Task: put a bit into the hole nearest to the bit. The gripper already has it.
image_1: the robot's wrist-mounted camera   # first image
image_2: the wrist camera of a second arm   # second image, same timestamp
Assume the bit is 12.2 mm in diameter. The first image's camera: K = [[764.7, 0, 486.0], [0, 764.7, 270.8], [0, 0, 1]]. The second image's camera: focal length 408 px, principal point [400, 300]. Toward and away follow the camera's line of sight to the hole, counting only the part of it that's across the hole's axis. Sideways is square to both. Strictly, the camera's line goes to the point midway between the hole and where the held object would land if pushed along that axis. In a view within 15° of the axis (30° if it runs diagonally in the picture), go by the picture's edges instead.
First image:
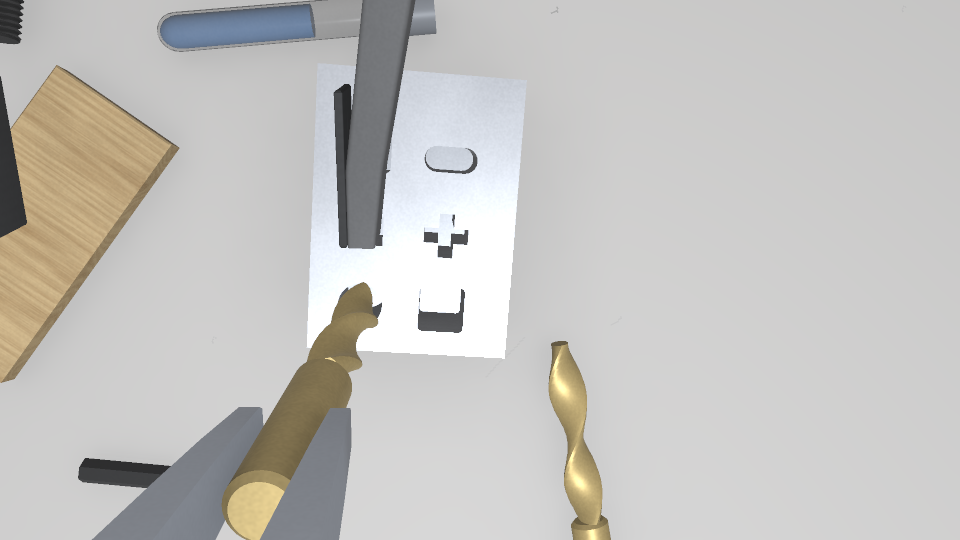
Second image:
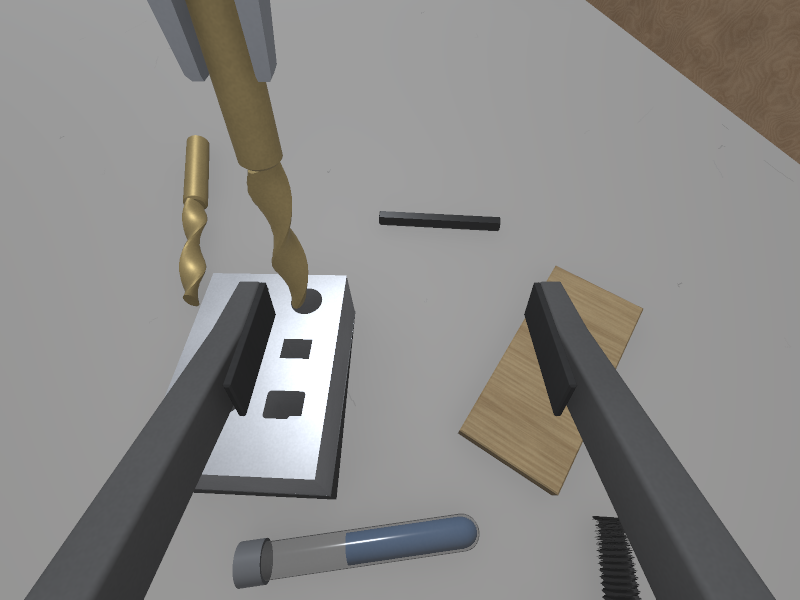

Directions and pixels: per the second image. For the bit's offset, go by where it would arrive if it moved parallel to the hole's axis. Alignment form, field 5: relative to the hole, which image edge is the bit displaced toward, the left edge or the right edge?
Left edge

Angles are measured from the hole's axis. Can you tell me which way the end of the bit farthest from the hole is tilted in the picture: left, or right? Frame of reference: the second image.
Right

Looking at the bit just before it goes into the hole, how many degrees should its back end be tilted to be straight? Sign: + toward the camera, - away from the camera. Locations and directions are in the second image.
+3°

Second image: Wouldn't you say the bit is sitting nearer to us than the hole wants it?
Yes

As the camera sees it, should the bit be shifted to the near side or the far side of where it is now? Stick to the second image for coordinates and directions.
the far side

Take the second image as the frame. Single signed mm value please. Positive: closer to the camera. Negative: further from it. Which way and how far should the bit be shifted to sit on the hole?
-1
